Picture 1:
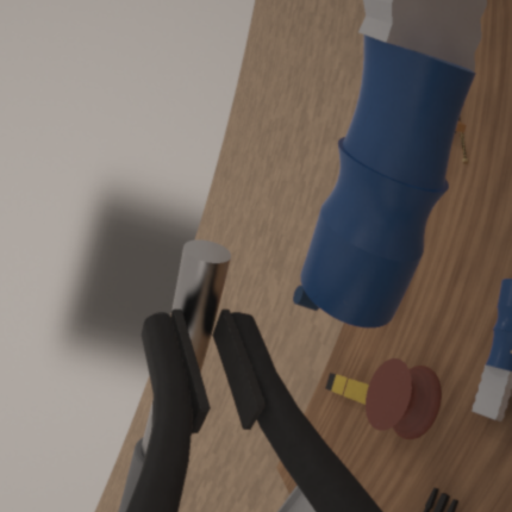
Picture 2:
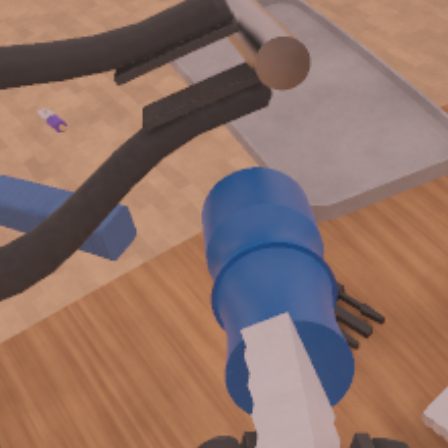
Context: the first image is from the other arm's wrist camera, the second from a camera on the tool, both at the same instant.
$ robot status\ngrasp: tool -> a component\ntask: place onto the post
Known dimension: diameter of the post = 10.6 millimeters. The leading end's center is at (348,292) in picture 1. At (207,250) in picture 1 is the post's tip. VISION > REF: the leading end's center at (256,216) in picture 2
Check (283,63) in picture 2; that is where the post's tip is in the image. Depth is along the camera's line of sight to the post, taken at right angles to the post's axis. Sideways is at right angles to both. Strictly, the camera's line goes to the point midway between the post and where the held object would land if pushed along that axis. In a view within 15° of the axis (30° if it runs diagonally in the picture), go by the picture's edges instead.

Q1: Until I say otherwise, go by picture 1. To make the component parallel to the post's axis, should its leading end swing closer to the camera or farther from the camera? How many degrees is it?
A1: Closer, 7°

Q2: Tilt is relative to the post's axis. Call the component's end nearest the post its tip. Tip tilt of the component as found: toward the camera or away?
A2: As found, the tip is tilted 7° away from the camera.
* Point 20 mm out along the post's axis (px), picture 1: (223,162)
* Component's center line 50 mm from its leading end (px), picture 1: (421,45)
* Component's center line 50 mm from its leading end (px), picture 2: (291,378)
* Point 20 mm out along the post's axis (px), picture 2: (316,101)
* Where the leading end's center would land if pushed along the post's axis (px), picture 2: (254,212)
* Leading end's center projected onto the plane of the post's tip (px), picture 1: (346,297)
